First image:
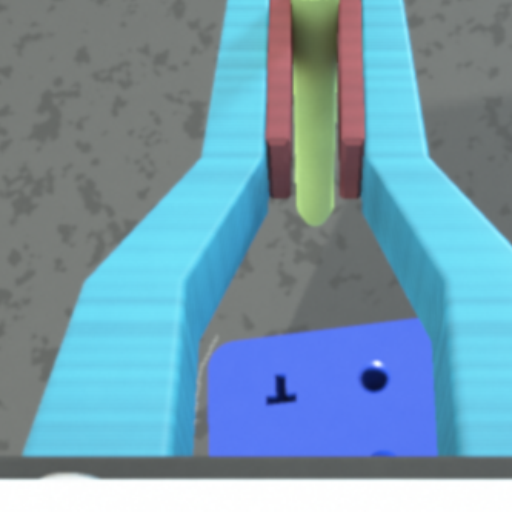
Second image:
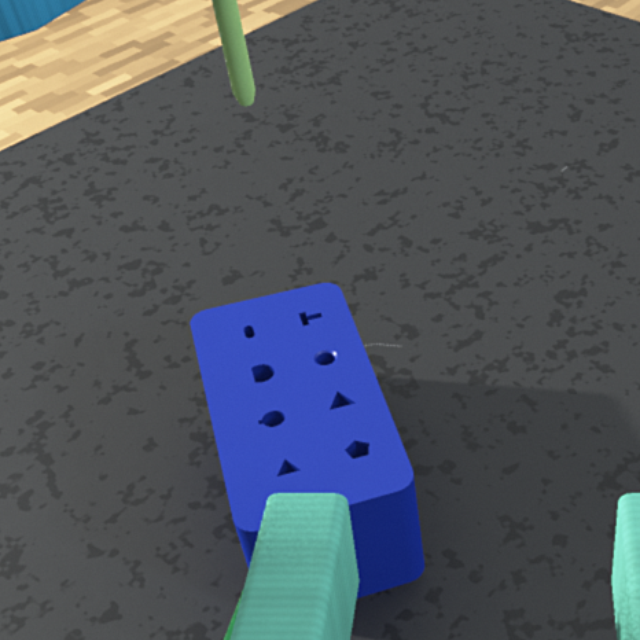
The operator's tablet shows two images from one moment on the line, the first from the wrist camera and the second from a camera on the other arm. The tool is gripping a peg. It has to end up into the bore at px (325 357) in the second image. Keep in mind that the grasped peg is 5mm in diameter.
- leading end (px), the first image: [315, 215]
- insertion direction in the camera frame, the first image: [0.14, 0.59, 0.79]
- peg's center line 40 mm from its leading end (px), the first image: [315, 43]
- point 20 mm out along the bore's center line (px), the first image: [362, 337]
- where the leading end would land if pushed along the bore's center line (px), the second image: [301, 361]

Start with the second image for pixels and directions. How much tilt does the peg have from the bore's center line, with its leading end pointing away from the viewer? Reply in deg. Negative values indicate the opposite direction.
8

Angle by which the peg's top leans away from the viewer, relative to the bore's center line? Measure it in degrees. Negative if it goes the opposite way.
-8
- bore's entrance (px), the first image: [374, 377]
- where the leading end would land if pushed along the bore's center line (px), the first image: [374, 411]
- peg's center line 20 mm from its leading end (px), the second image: [229, 22]
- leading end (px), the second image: [246, 101]
